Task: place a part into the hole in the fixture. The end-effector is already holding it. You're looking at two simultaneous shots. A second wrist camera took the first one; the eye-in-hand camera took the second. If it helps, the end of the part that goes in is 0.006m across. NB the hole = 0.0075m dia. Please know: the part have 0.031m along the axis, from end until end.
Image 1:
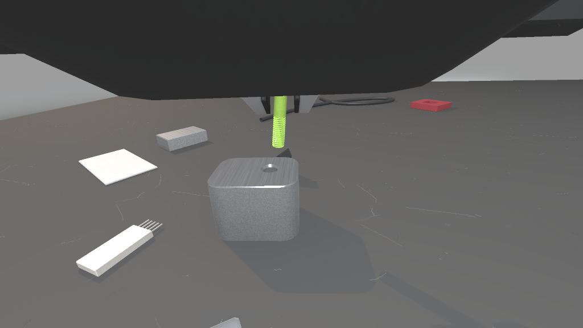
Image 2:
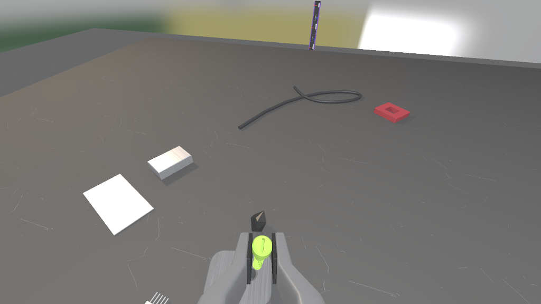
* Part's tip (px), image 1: [278, 145]
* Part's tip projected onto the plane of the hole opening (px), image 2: [257, 273]
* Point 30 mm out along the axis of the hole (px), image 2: [248, 251]
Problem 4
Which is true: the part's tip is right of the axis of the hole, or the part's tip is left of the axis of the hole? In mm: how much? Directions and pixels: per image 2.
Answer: 4.7 mm right
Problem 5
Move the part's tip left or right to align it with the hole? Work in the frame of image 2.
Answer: Left
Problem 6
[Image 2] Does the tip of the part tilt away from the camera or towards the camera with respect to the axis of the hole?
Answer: Away
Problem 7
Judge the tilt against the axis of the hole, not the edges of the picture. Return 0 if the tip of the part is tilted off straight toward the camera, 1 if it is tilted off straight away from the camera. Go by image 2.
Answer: 1
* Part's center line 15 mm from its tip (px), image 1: [279, 116]
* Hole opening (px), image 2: [250, 273]
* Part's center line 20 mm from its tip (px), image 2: [260, 252]
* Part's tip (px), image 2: [257, 265]
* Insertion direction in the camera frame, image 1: [0.03, 0.91, 0.41]
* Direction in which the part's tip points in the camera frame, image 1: [-0.07, 0.87, 0.48]
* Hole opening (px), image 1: [270, 168]
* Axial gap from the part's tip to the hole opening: 12.1 mm
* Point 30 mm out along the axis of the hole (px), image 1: [265, 109]
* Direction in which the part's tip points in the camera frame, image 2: [-0.14, 0.71, 0.69]
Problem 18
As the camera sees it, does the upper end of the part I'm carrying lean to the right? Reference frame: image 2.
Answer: Yes
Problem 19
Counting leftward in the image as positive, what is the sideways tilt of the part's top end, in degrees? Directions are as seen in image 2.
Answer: -6°
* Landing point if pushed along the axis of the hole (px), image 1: [279, 167]
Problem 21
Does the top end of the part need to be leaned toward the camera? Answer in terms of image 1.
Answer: No
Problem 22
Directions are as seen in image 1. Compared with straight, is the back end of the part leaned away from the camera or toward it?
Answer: Toward the camera
